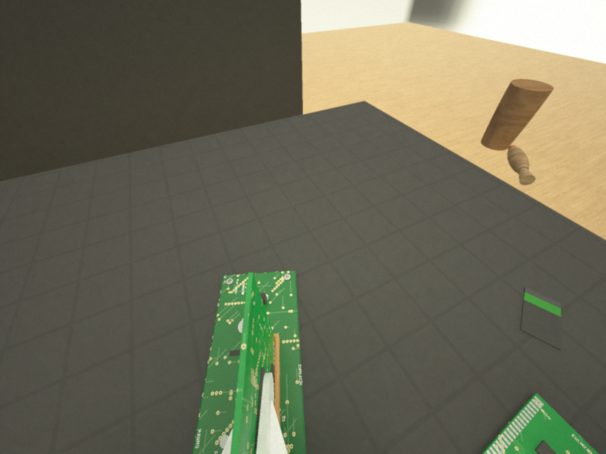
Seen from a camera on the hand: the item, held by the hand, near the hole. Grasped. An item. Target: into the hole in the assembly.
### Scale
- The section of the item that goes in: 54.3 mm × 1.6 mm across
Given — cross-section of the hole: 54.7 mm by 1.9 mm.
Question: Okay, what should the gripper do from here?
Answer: It's lined up and straight, so guide it straight in.
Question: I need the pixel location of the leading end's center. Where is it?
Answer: [272, 402]
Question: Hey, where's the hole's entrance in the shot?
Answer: [272, 403]
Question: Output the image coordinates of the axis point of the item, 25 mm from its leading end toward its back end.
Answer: [264, 395]
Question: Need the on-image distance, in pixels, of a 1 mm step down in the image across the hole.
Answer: 2.9
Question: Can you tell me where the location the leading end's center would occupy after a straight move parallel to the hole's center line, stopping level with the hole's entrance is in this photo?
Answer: [272, 402]
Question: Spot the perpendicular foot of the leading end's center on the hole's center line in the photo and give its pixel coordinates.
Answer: [272, 403]
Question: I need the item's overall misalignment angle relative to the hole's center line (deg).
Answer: 0
